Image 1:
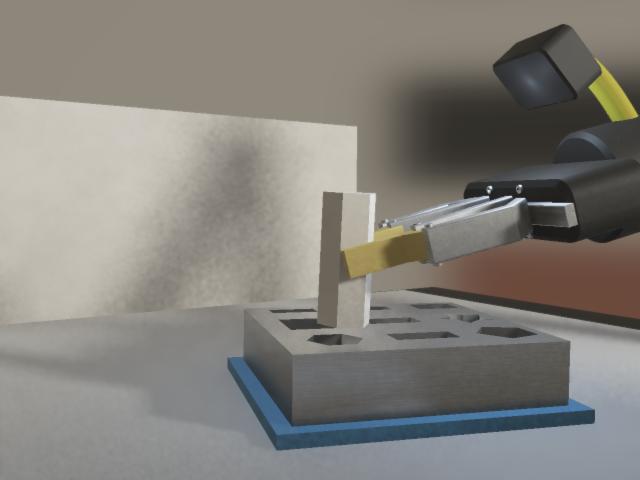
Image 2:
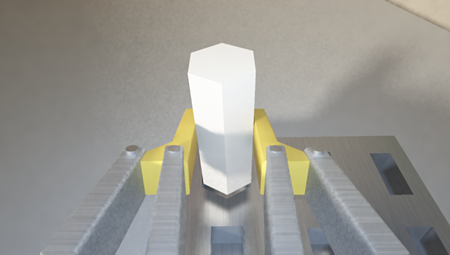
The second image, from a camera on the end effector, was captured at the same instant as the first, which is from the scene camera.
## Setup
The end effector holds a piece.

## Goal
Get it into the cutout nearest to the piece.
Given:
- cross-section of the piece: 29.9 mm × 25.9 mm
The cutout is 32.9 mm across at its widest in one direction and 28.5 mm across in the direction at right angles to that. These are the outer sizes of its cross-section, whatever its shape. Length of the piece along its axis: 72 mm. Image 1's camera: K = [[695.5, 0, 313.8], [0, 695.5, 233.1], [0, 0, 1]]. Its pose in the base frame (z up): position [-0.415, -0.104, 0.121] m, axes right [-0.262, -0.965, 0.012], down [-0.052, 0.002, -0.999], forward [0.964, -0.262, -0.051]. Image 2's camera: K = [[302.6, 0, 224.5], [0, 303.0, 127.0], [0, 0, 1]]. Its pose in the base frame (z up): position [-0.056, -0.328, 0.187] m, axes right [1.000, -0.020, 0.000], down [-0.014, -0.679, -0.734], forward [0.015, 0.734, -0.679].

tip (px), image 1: [343, 323]
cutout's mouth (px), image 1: [335, 339]
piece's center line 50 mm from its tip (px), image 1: [347, 232]
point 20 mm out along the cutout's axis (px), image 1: [335, 303]
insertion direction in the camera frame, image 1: [-0.01, 1.00, 0.05]
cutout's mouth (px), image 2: [226, 175]
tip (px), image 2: [227, 172]
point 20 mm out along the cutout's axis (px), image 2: [226, 152]
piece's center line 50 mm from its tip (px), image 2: [223, 103]
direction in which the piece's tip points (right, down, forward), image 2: [0.03, 0.72, 0.70]
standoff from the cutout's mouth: 8.8 mm
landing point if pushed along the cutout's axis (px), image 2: [227, 181]
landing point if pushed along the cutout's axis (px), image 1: [343, 338]

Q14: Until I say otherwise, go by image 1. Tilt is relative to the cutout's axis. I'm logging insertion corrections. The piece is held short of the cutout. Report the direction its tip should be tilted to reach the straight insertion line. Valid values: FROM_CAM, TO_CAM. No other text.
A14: TO_CAM

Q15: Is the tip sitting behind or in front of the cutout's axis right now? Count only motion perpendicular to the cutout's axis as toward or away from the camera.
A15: behind

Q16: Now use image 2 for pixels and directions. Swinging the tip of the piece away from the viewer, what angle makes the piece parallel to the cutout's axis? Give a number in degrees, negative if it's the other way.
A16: -1

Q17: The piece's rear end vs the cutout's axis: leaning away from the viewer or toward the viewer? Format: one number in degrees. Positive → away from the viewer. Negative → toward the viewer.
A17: -1
